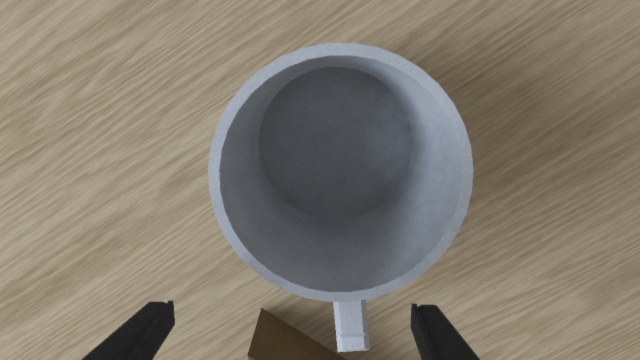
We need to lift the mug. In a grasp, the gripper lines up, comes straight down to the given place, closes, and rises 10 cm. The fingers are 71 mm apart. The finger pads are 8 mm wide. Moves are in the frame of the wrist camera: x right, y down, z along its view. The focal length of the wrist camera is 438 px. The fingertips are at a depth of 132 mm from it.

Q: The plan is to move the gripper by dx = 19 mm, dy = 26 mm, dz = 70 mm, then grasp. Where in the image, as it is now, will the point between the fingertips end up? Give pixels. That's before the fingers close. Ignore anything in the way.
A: (342, 324)

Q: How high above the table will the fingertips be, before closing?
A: 33 mm

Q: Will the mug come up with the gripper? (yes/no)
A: no
